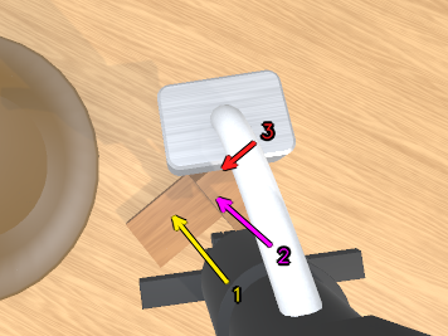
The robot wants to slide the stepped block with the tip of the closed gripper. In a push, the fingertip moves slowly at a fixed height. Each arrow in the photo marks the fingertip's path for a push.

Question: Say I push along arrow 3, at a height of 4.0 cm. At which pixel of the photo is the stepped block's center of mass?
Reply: [213, 194]

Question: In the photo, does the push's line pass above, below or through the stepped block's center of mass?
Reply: Above it

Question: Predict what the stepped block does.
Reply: It slides, and turns counterclockwise by about 20° (seen from above).
